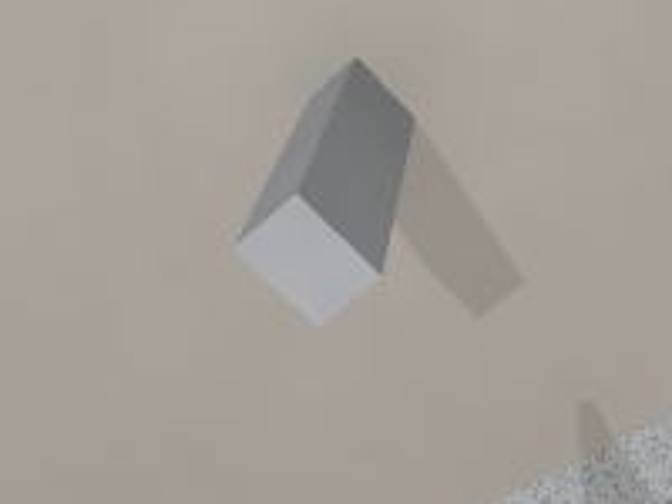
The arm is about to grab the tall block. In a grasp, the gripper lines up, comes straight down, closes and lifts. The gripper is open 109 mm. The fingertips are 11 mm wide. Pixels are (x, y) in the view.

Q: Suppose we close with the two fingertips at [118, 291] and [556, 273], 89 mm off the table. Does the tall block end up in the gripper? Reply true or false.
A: false
